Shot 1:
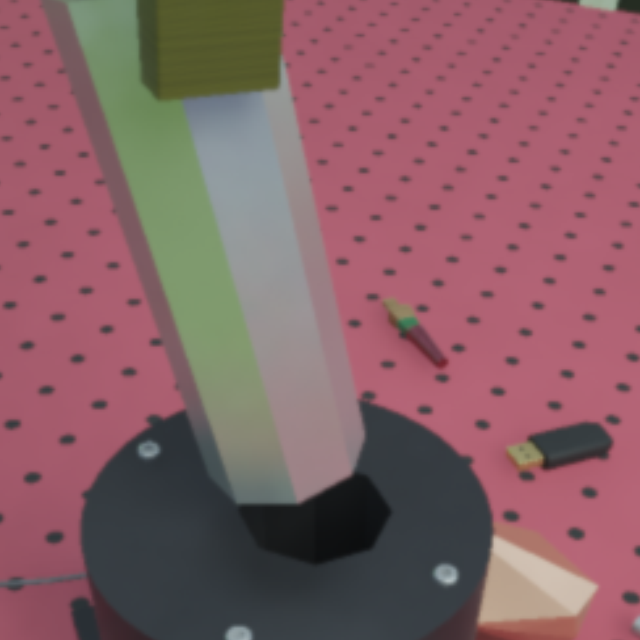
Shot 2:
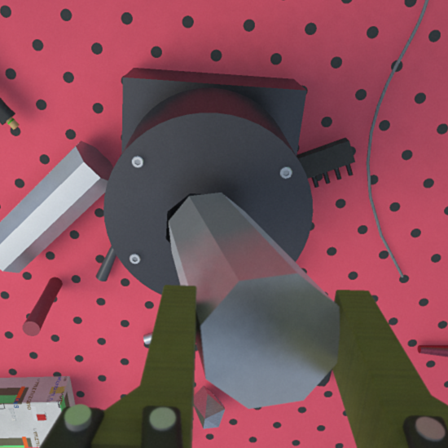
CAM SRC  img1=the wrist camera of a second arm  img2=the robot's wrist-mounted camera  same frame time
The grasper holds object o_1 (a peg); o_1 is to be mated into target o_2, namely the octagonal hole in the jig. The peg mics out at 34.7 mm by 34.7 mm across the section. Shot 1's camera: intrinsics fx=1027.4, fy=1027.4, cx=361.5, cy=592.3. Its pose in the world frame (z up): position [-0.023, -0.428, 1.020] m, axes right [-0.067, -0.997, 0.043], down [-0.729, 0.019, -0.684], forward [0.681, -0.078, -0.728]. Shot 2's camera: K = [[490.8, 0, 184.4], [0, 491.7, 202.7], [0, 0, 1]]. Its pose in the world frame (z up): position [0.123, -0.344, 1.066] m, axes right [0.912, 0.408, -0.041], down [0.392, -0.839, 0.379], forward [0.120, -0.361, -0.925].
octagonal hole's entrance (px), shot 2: x=202, y=228
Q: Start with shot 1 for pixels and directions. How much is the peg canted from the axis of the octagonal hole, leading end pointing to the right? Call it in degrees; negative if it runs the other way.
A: 13
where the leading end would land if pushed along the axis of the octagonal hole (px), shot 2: x=208, y=216
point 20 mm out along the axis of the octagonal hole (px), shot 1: x=316, y=446
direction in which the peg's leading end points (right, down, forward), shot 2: [-0.11, -0.21, 0.97]
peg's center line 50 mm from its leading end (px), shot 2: x=230, y=270
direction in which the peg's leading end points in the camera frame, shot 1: [0.18, 0.71, 0.68]
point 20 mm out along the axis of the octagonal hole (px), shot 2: x=202, y=247
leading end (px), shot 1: x=287, y=455
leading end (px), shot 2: x=208, y=232
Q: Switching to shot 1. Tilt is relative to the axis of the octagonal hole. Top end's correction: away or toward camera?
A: toward
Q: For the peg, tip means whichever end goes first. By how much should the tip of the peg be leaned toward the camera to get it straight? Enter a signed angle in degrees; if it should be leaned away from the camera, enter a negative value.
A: -3°
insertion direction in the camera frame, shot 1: [-0.04, 0.68, 0.73]
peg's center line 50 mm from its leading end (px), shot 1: x=230, y=255
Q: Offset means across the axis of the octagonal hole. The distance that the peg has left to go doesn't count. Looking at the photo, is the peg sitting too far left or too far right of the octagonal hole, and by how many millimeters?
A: Too far left, 6.8 mm
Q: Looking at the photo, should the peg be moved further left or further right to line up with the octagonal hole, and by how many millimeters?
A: Further right, 6.8 mm
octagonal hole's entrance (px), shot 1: x=315, y=510
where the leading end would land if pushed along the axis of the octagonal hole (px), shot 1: x=287, y=511
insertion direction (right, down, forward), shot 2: [0.04, -0.38, 0.92]
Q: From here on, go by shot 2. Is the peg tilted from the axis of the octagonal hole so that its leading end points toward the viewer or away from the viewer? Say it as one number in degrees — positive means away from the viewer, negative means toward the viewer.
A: 10
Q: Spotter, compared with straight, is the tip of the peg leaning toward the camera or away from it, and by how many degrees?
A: Away from the camera, 10°
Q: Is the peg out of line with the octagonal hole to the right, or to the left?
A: right
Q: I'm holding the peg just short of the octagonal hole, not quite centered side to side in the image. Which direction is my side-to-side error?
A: Rightward.
